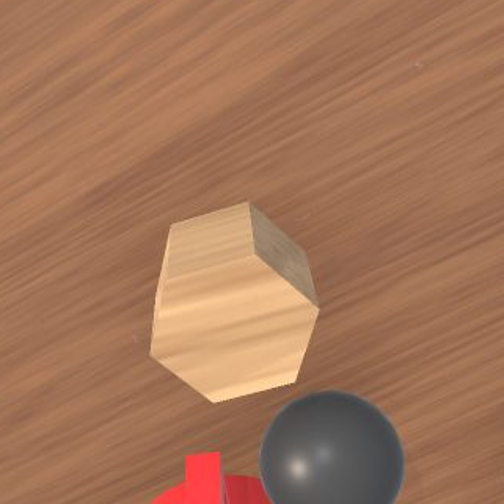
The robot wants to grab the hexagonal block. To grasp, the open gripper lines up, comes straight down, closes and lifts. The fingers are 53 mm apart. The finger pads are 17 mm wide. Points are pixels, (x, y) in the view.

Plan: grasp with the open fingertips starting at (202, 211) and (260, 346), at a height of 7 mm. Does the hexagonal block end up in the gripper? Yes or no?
Yes
